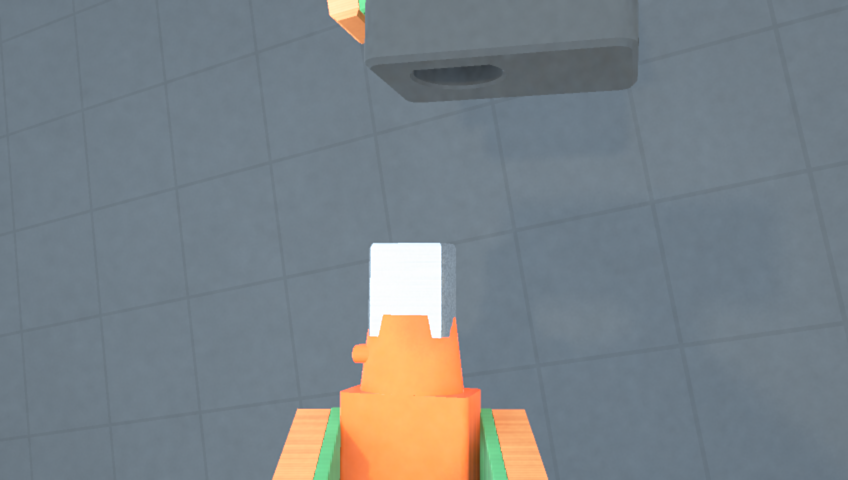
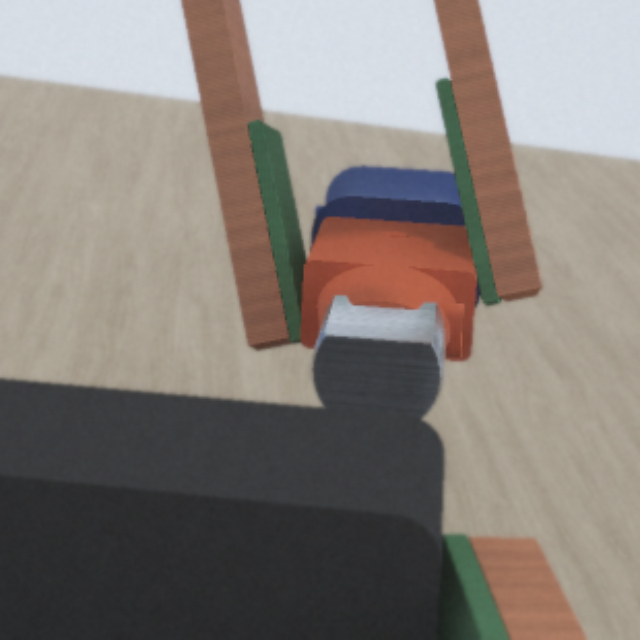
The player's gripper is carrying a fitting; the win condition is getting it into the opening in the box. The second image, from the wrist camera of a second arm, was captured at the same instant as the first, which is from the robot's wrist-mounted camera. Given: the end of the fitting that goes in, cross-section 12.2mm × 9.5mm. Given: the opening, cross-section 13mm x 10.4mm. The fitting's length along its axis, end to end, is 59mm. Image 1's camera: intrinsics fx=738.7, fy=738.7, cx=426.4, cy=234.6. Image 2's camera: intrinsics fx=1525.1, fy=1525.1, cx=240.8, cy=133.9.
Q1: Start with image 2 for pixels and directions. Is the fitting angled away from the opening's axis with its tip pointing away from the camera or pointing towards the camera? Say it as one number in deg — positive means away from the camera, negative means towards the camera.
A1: 0
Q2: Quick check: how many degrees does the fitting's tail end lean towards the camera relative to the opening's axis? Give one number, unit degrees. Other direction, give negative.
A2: 0
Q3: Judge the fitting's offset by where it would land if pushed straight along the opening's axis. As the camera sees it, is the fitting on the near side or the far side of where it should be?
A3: the near side
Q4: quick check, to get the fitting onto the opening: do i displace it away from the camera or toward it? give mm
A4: away from the camera, 3.9 mm
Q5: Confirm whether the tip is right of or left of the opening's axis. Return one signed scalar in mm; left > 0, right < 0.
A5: -5.1
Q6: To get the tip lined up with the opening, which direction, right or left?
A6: Left
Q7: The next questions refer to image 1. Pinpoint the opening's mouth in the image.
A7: (458, 76)
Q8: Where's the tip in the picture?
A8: (412, 244)
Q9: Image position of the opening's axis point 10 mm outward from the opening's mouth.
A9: (457, 144)
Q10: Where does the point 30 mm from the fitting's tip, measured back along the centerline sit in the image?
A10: (411, 462)
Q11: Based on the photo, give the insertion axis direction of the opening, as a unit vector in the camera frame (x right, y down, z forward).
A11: [0.01, -1.00, 0.07]
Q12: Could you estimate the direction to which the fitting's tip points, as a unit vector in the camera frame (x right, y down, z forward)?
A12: [0.01, -1.00, 0.07]
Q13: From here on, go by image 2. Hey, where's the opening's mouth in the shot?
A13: (281, 511)
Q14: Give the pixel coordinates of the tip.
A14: (376, 374)
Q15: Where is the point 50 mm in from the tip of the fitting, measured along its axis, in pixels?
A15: (399, 241)
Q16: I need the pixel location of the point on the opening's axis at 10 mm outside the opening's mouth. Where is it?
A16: (295, 460)
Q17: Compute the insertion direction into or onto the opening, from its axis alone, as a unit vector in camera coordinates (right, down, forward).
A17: [-0.14, 0.17, -0.97]
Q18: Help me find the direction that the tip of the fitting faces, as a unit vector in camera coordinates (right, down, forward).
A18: [-0.14, 0.17, -0.97]
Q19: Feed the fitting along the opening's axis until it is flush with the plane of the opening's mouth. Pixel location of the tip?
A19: (357, 480)
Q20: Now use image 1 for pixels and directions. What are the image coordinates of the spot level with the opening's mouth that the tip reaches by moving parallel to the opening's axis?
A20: (414, 73)
